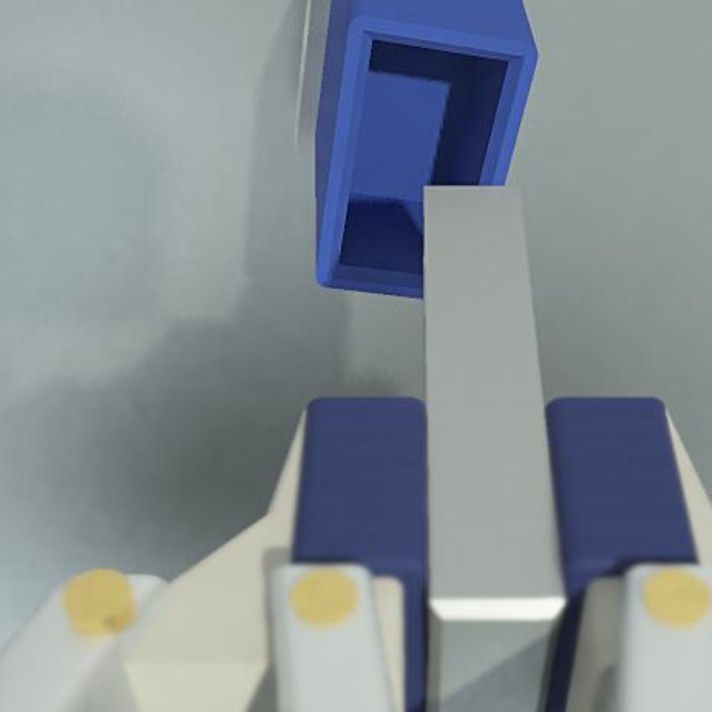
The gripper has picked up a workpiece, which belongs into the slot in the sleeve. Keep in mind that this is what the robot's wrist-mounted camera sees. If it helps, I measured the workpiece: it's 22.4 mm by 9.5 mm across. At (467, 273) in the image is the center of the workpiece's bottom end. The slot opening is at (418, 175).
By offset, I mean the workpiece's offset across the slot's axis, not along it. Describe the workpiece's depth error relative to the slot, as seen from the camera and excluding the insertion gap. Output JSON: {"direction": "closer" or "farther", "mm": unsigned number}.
{"direction": "farther", "mm": 3.5}
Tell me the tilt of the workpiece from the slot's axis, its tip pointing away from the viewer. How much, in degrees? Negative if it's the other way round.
-3
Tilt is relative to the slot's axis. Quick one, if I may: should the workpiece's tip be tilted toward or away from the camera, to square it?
Away
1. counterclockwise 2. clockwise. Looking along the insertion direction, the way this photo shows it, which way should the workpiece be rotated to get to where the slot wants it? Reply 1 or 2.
2
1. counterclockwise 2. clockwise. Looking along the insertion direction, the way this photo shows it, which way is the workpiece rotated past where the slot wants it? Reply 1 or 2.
1
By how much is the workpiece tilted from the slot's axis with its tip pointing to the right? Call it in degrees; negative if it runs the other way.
+4
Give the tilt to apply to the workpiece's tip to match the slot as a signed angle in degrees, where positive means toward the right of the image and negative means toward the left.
-4°
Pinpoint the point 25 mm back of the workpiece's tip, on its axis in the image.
(476, 440)
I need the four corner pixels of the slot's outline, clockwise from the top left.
(373, 44), (510, 66), (456, 284), (338, 270)
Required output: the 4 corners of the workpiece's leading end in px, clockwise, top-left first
(432, 188), (509, 188), (497, 346), (430, 346)
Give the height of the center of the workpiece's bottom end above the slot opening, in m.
0.0153
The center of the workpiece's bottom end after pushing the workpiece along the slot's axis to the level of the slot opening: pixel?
(455, 197)
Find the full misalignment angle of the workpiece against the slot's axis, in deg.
5
